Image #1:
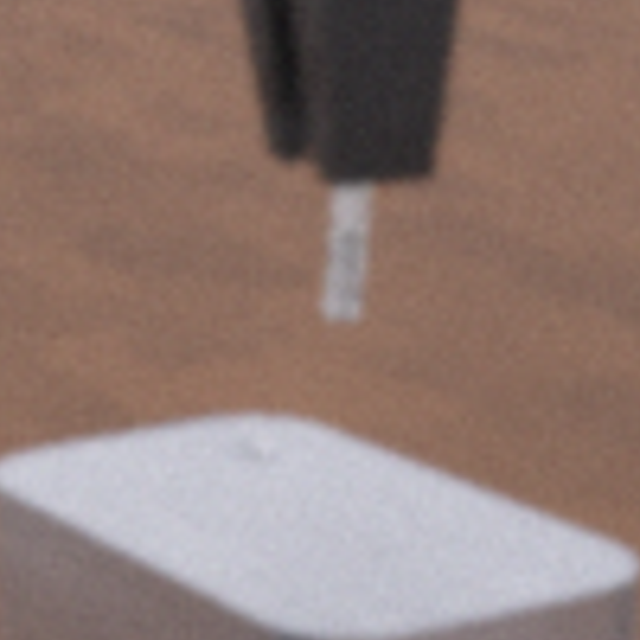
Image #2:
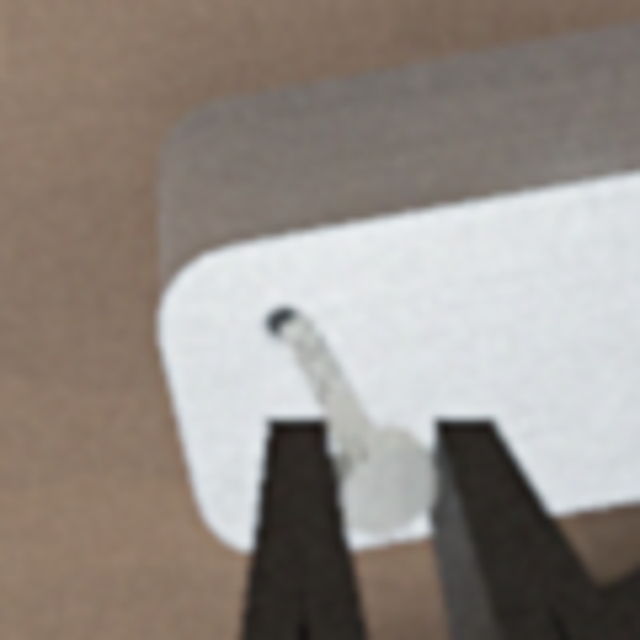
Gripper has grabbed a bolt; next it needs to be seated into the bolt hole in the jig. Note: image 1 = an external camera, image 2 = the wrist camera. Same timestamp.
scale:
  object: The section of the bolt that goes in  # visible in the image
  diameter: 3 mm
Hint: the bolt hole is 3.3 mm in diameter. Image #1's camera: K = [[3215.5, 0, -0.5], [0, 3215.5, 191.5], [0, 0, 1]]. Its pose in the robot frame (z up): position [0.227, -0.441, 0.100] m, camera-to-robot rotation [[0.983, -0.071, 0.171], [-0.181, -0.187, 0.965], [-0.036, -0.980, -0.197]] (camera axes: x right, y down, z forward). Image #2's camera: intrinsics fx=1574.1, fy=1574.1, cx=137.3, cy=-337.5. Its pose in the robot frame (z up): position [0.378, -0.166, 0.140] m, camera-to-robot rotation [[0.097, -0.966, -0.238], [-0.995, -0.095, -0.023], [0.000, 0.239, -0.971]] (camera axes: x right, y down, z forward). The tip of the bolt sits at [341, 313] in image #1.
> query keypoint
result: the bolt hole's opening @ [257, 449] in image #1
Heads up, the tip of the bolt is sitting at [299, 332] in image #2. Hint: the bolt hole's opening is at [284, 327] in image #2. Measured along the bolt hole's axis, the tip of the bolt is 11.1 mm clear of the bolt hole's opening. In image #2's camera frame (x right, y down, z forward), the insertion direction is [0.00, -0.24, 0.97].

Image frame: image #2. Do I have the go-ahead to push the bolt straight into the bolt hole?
No. Swing the bolt's rear end 14.8° left and 2.8° towards the camera, pivoting on its tip. Move the bolt 1.1 mm left and 7.7 mm away from the camera. Then push it straight in.
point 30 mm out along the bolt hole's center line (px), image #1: [250, 100]
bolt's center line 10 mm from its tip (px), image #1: [350, 207]
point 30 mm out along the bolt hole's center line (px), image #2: [325, 621]
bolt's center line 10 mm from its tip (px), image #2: [349, 422]
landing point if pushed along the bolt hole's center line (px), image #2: [286, 245]
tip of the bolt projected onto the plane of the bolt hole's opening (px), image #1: [343, 439]
